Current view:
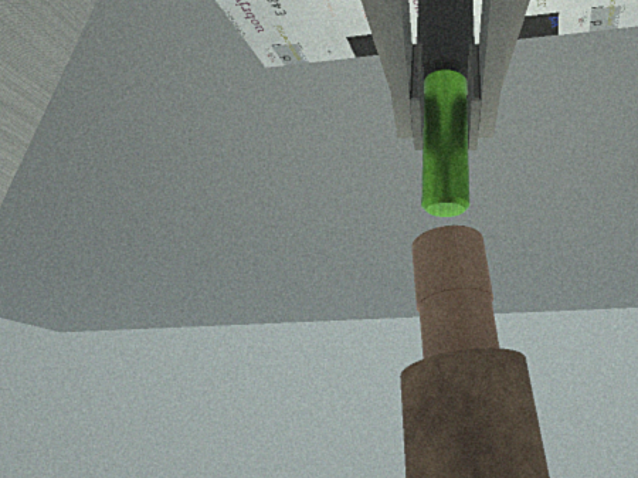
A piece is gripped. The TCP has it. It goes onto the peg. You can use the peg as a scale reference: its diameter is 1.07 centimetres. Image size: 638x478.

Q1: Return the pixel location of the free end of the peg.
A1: (445, 210)
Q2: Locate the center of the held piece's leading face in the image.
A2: (447, 242)
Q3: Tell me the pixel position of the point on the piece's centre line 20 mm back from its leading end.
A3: (460, 340)
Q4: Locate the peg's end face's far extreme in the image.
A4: (445, 216)
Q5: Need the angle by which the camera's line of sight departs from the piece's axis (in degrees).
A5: 63
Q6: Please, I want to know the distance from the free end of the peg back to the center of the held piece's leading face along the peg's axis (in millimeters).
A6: 8
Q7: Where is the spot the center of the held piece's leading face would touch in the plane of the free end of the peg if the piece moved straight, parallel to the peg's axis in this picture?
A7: (447, 205)
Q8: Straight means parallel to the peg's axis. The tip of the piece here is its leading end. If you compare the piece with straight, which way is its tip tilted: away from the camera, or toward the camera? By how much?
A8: Away from the camera, 9 degrees
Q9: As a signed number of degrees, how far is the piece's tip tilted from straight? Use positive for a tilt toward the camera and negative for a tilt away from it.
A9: -9°
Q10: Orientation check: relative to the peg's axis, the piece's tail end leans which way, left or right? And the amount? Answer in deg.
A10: 6° right
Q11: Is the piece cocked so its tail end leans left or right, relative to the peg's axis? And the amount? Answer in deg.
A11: 6° right
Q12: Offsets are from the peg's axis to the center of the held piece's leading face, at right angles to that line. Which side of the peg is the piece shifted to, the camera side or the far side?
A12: The camera side, 3 mm.
